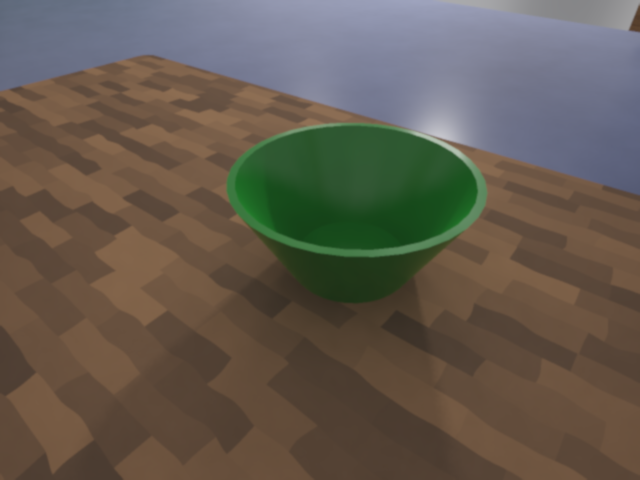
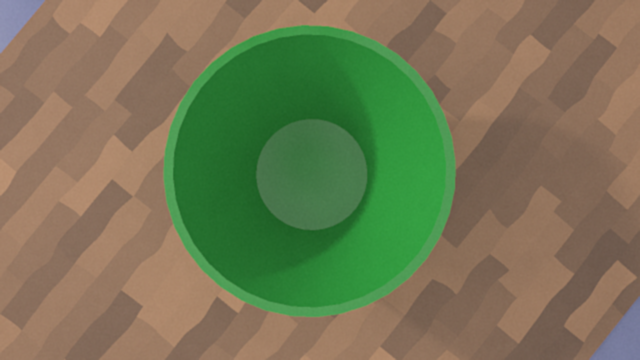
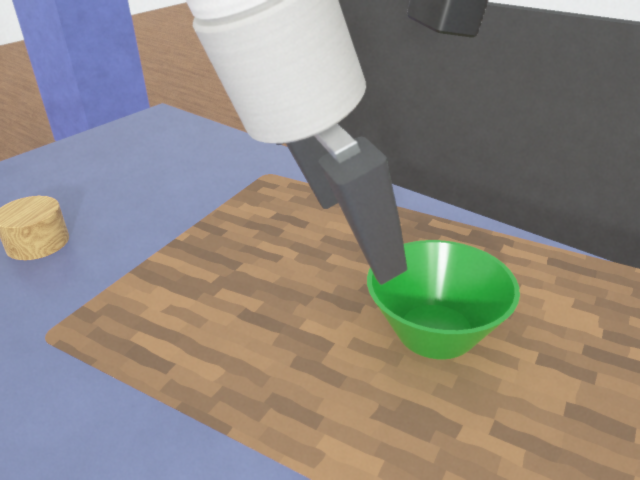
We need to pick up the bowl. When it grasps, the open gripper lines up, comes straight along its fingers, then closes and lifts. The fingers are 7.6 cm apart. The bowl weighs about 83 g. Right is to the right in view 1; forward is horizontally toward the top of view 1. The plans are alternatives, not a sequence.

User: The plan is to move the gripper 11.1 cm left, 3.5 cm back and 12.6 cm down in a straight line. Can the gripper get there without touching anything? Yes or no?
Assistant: No

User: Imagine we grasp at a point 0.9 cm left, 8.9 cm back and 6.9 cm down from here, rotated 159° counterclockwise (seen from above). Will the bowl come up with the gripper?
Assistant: No.
